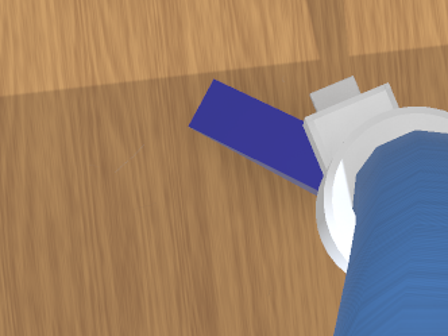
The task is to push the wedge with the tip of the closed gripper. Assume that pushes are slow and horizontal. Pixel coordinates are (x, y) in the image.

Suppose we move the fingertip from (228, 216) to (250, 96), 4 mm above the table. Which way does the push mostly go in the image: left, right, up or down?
up

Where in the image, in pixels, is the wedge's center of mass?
(284, 145)

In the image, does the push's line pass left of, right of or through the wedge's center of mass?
Left of it

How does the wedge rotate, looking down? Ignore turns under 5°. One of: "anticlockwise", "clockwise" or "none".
clockwise
